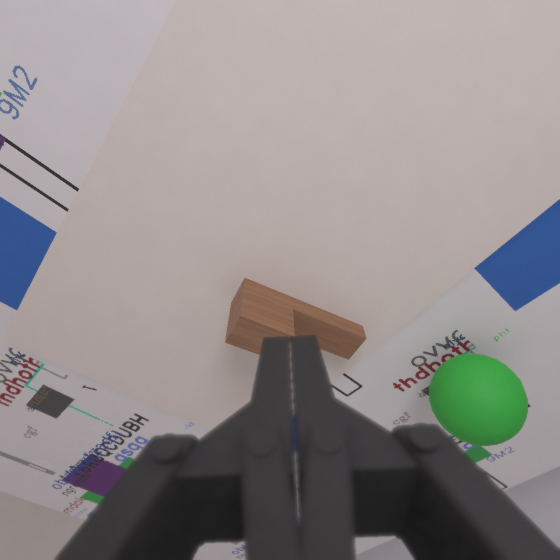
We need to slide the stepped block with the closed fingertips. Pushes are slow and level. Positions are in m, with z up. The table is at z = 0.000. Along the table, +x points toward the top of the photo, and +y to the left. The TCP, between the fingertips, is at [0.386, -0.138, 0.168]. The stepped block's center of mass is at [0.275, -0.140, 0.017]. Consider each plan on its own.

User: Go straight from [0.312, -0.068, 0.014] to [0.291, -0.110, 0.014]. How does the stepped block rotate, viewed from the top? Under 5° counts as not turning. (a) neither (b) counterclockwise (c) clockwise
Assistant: a

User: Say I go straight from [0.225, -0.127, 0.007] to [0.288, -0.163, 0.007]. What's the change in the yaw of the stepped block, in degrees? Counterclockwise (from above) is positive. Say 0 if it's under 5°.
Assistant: 30

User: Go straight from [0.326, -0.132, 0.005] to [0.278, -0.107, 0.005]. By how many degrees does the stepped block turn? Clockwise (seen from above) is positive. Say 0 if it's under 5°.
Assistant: -41

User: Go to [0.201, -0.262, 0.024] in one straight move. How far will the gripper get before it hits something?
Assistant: About 0.238 m

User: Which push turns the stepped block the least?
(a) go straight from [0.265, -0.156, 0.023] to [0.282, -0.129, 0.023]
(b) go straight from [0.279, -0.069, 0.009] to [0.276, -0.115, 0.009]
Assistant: (a)
